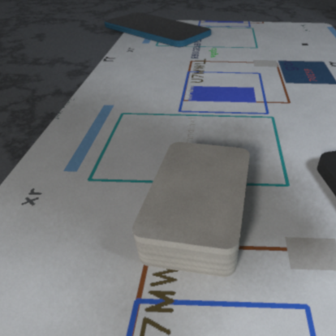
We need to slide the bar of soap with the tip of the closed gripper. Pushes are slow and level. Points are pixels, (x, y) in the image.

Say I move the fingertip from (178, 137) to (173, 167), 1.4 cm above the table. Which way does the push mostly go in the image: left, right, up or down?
down

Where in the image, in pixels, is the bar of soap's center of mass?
(199, 200)

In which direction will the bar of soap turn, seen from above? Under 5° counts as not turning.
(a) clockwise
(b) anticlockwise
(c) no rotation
b
